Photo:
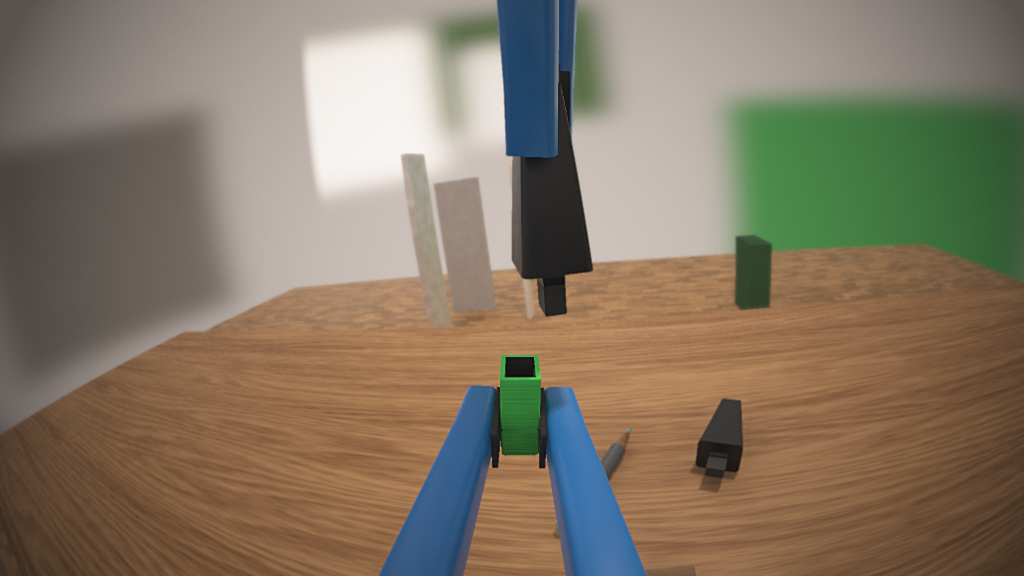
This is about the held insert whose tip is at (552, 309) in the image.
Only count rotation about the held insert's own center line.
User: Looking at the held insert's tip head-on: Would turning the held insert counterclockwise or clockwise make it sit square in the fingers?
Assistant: Counterclockwise
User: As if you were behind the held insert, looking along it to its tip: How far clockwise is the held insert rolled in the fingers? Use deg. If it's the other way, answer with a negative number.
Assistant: -23
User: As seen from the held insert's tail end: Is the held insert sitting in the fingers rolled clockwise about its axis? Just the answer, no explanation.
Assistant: No
